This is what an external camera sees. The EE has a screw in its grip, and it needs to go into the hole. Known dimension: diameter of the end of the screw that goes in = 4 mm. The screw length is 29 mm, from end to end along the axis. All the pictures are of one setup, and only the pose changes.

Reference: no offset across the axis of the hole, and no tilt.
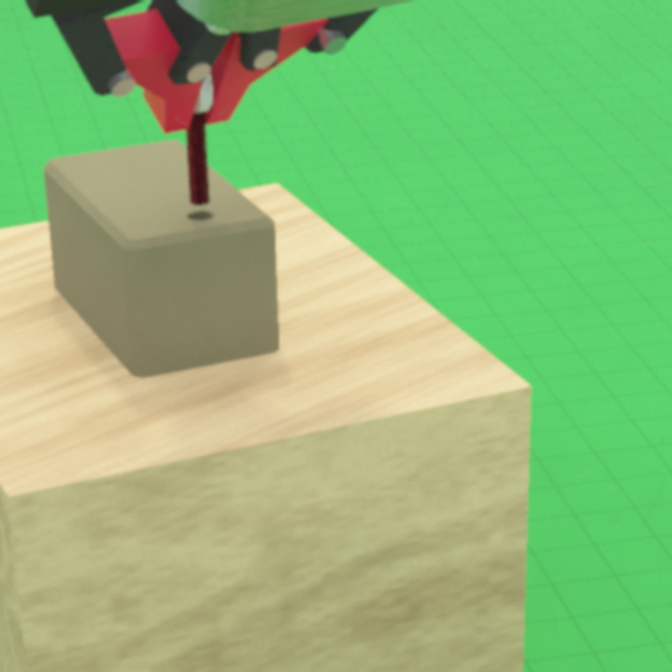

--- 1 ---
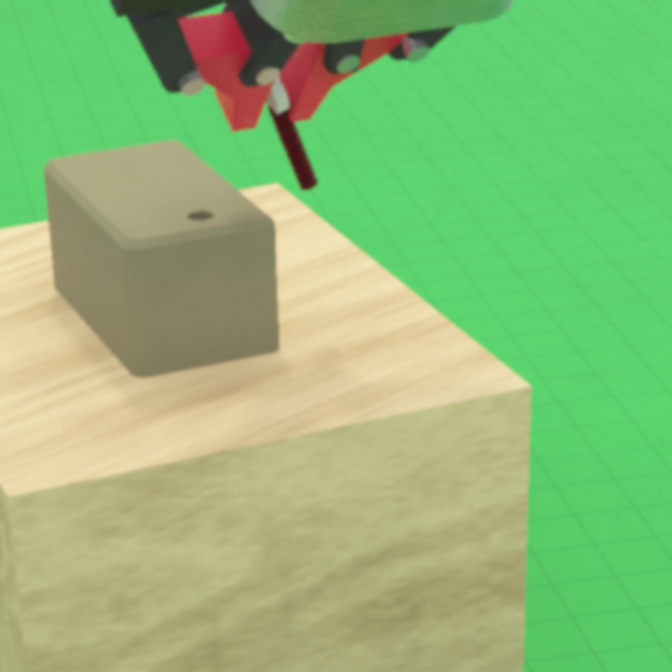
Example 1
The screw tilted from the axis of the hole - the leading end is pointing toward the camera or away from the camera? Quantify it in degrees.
Away, 10 degrees
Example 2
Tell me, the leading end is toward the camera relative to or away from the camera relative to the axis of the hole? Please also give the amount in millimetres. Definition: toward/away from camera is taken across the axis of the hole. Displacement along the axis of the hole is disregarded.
Away, 13 mm
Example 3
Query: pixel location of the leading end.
(309, 185)
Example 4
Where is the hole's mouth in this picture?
(200, 215)

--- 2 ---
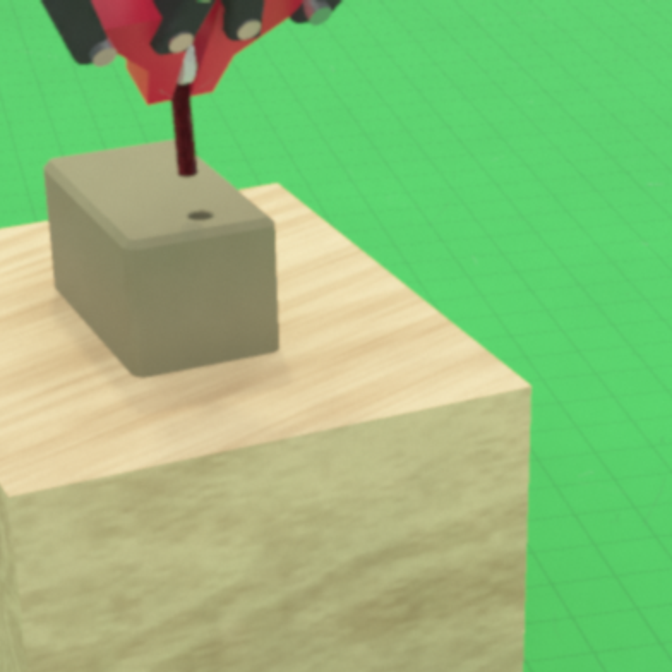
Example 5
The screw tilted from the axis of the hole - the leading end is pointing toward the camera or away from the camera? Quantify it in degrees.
Away, 1 degree
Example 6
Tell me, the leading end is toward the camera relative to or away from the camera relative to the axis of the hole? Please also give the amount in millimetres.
0 mm
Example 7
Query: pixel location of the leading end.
(187, 173)
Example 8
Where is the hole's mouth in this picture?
(200, 215)

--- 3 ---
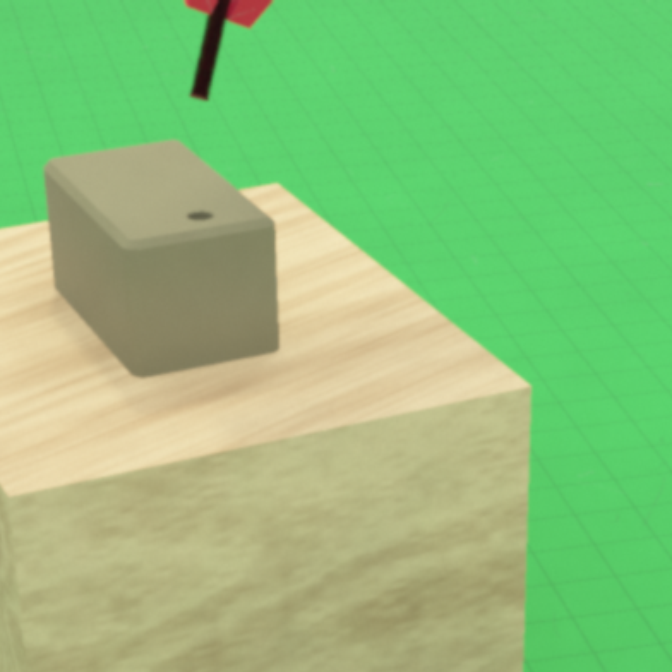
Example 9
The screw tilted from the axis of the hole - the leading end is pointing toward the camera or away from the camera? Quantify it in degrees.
Toward, 24 degrees
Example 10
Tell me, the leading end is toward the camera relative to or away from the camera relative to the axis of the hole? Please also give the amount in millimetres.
Toward, 2 mm
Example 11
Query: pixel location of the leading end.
(198, 98)
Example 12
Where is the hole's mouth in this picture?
(200, 215)

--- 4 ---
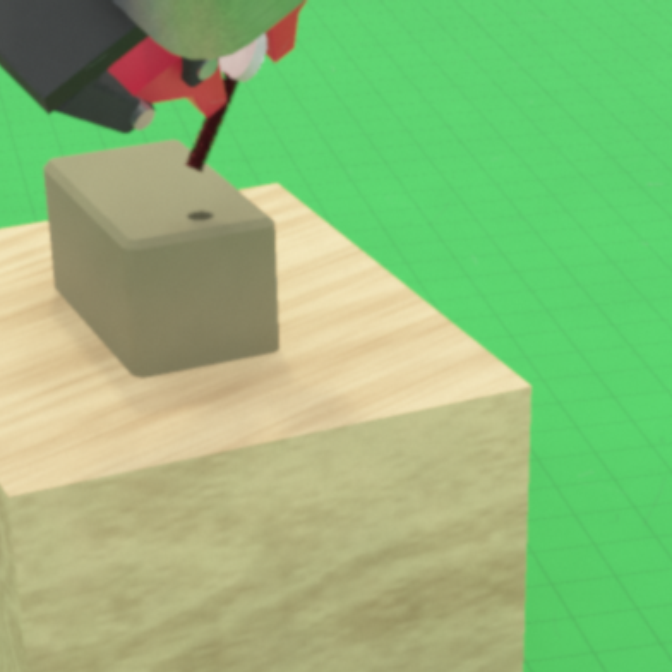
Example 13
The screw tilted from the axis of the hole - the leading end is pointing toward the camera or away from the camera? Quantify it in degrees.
Toward, 13 degrees
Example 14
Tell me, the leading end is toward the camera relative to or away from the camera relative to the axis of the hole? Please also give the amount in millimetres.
Away, 2 mm
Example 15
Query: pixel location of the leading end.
(193, 168)
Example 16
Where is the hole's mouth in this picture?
(200, 215)

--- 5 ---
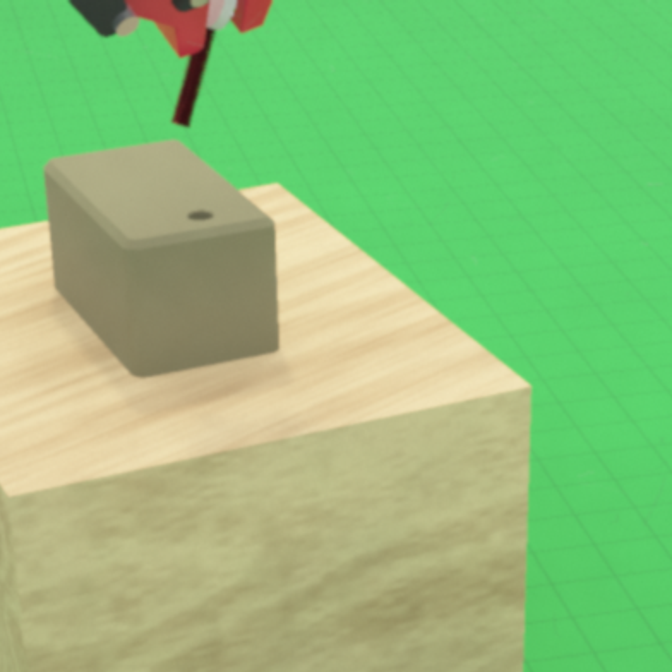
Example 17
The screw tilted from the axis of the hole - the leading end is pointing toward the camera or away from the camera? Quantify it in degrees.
Toward, 11 degrees
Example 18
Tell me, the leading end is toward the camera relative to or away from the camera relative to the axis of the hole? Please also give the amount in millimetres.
Toward, 3 mm
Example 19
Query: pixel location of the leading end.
(180, 124)
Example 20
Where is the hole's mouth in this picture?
(200, 215)

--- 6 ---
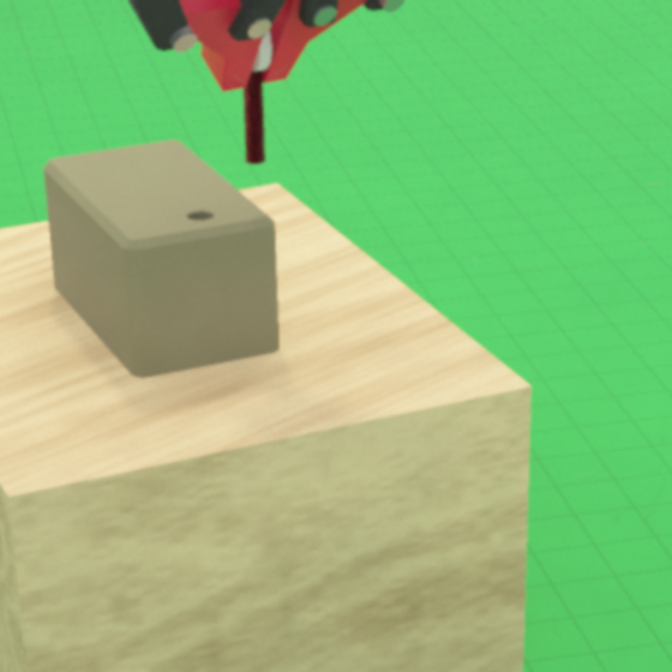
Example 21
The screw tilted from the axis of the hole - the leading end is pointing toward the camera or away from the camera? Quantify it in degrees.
Away, 1 degree
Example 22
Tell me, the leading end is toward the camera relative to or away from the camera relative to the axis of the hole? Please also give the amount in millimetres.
Away, 3 mm
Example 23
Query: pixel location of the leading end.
(255, 161)
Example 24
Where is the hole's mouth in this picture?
(200, 215)
